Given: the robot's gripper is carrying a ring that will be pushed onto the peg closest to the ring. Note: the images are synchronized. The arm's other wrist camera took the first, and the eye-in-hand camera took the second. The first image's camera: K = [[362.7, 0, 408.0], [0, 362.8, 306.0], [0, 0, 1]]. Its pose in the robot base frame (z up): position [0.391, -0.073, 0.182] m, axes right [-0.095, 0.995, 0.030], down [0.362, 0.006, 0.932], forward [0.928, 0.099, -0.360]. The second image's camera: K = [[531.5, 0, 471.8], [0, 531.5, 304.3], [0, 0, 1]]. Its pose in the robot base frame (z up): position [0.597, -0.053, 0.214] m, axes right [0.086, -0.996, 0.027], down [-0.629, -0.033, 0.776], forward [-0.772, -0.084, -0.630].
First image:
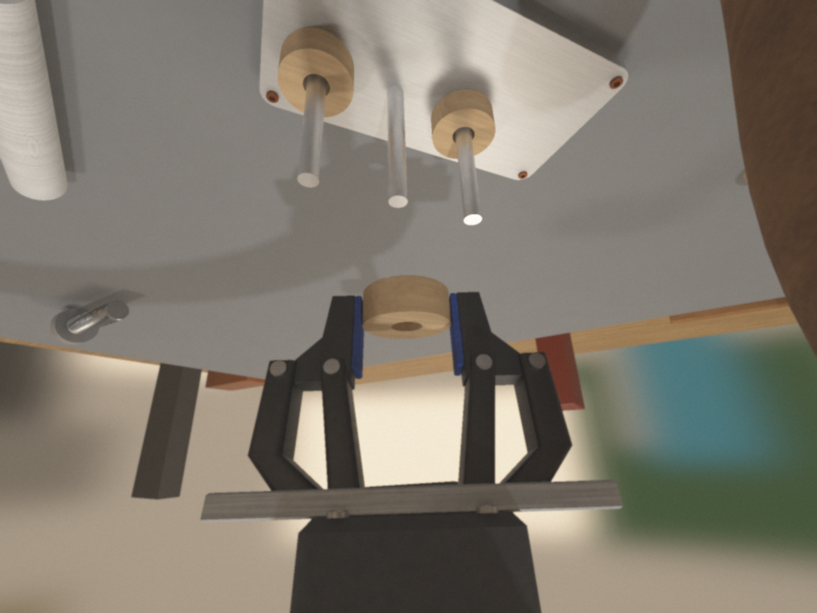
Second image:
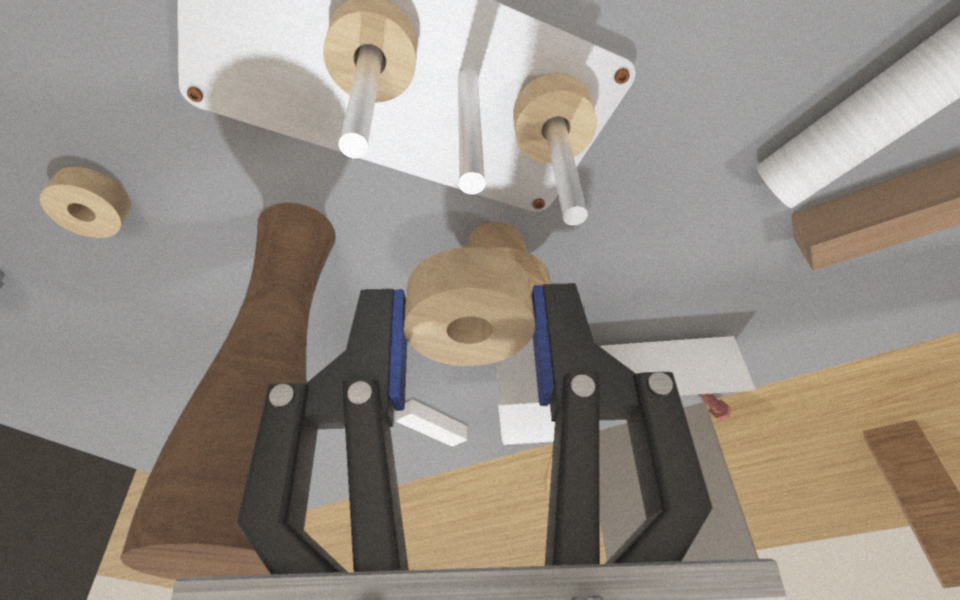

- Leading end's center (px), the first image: (405,293)
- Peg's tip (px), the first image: (398,201)
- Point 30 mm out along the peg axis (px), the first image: (399,273)
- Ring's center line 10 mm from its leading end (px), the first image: (406,321)
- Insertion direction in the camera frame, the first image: [-0.03, -0.93, 0.36]
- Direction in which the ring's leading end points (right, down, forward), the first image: [-0.03, -0.93, 0.36]
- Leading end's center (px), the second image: (468,290)
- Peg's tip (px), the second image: (472,183)
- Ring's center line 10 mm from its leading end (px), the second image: (469,324)
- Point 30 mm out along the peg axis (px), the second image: (475,261)
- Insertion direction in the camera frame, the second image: [-0.03, -0.78, 0.63]
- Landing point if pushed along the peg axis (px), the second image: (465,186)
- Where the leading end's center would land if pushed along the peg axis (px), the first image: (403,200)
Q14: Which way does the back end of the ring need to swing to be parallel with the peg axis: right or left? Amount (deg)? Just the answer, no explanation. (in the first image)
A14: 0.0°
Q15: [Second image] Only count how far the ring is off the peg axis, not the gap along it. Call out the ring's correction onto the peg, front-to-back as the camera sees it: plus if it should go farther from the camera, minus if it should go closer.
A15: -0.9 mm
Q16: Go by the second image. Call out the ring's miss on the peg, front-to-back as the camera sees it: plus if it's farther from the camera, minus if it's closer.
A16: +0.9 mm
